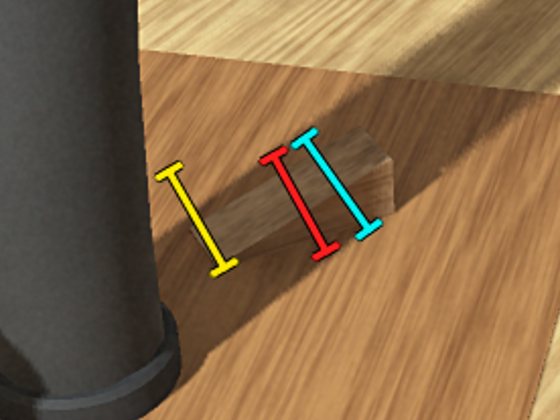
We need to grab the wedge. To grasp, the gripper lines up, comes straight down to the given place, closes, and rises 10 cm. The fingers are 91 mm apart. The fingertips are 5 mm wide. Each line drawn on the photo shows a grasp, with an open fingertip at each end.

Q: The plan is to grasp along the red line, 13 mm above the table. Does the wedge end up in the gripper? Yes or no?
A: Yes
